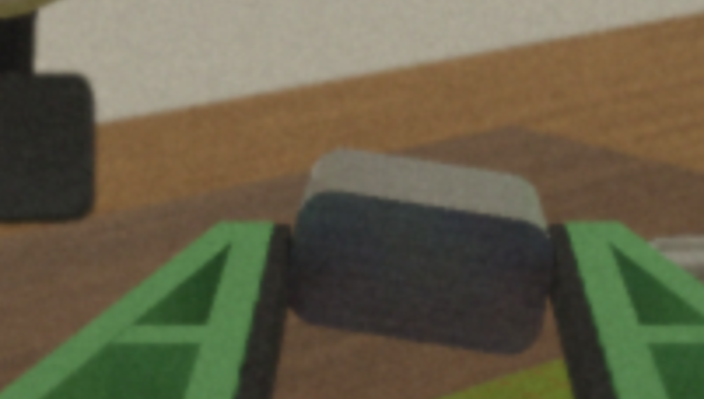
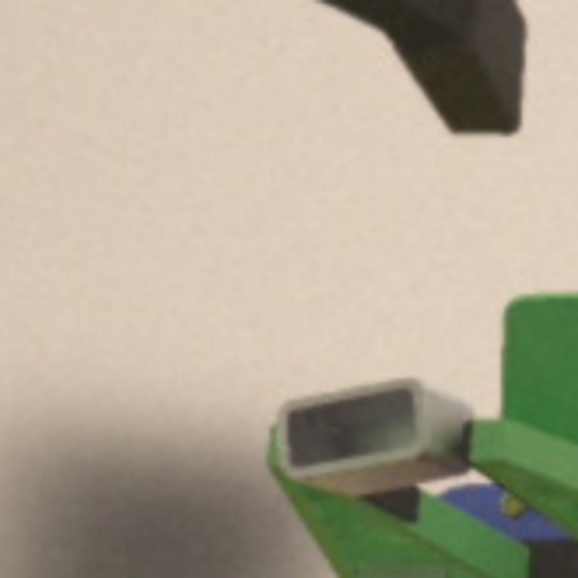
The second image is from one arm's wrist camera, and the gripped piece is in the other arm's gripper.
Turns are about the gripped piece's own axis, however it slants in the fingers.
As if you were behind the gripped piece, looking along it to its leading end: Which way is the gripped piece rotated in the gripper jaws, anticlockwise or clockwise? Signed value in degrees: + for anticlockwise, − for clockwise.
-9

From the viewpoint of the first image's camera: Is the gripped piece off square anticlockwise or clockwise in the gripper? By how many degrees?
clockwise, 9°

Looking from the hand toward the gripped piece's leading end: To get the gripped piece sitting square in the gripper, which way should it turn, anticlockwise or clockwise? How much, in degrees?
anticlockwise, 9°
